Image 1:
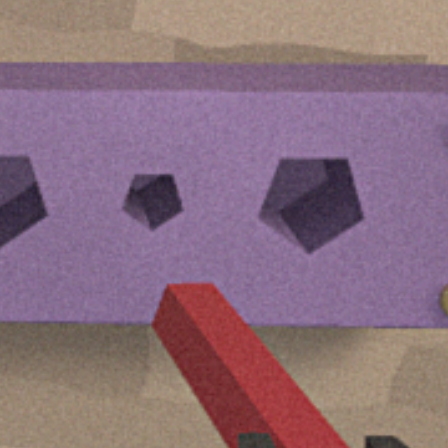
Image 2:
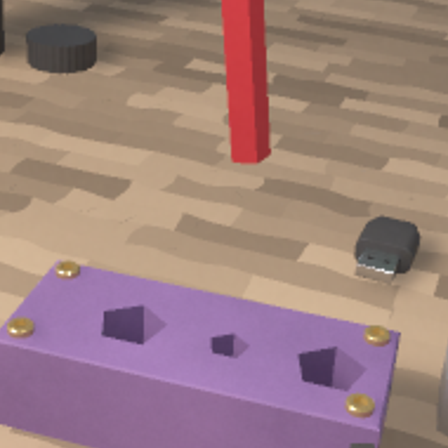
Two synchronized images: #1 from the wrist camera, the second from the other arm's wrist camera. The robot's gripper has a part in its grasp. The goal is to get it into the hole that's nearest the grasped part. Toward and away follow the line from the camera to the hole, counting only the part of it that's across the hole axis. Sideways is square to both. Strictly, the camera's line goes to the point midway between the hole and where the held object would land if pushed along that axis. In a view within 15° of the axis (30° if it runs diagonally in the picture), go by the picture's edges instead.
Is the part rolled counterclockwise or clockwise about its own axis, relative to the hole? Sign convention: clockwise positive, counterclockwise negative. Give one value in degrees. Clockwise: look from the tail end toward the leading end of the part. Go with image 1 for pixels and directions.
0
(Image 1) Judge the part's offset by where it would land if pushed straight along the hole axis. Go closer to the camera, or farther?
Farther.
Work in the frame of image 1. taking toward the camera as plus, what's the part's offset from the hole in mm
+1 mm
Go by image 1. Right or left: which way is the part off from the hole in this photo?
It's off to the left.
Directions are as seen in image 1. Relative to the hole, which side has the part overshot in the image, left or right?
Left
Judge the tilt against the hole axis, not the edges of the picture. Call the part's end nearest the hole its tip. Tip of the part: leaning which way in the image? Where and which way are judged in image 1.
Left
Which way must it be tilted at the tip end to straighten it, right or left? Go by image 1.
right
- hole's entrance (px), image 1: (152, 200)
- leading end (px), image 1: (188, 313)
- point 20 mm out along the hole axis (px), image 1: (167, 238)
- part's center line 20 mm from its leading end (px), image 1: (238, 382)
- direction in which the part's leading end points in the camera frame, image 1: [-0.08, -0.20, 0.98]
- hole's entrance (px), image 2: (228, 345)
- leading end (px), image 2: (249, 156)
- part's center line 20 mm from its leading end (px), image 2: (244, 69)
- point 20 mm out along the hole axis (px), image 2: (234, 276)
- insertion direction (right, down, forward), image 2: [-0.06, 0.88, 0.46]
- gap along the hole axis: 52 mm
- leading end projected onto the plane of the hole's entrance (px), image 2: (233, 348)
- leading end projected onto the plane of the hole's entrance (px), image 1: (144, 194)
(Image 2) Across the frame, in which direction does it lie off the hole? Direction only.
right
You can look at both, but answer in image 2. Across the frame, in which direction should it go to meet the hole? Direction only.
left
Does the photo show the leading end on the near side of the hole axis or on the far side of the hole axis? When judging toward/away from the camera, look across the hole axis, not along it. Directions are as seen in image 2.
near side
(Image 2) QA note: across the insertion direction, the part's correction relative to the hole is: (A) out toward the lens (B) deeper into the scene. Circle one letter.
B
